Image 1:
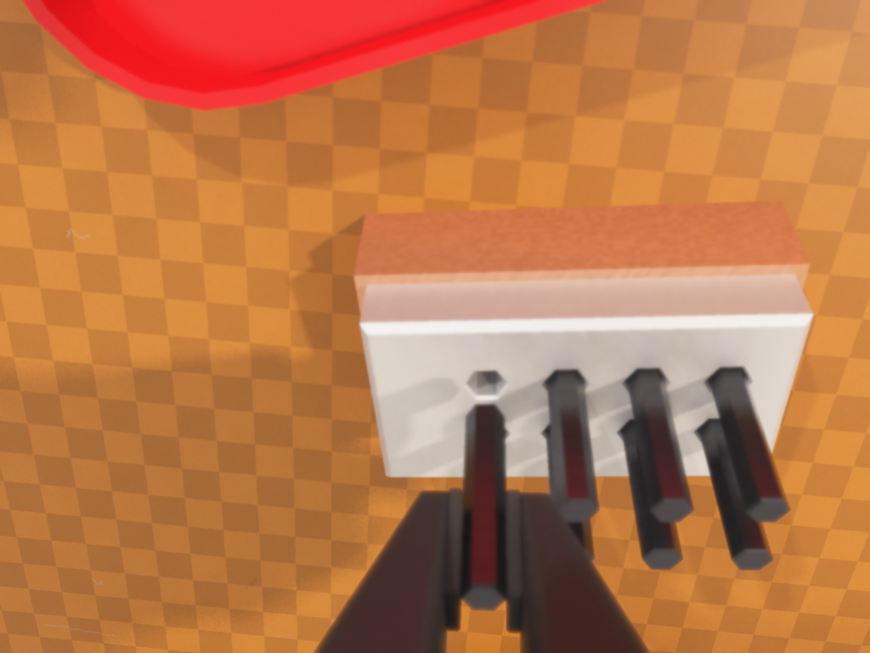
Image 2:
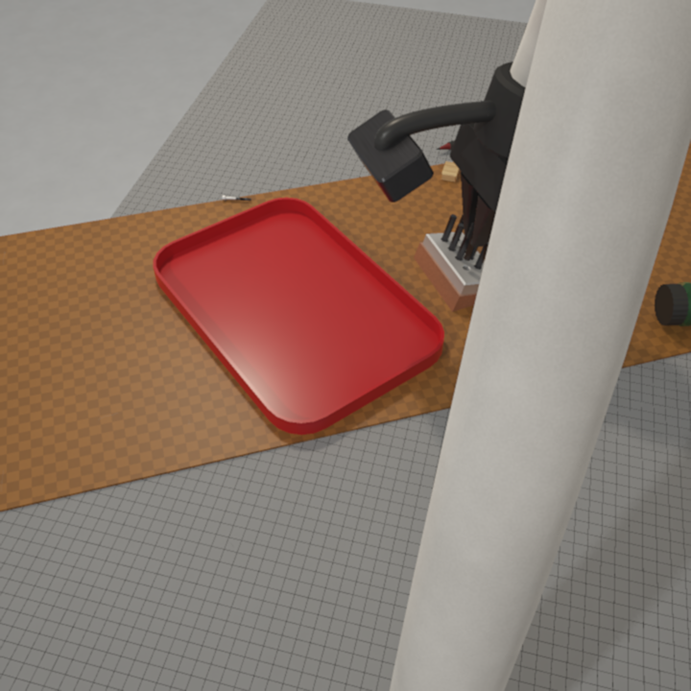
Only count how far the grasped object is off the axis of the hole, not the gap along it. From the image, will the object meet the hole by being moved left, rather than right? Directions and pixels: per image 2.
No
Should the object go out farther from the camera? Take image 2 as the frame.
Yes
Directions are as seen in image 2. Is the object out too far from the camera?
No
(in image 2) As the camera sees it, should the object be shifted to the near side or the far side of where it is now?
the far side
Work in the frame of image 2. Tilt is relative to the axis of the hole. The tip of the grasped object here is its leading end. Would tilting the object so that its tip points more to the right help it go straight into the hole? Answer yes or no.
no
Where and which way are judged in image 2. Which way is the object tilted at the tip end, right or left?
Right
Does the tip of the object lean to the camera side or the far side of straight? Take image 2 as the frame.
It leans to the far side, by 2.5°.
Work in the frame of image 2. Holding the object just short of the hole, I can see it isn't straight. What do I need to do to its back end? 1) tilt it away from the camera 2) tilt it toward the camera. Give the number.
1
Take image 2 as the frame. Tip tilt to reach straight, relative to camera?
2.5° toward the camera.
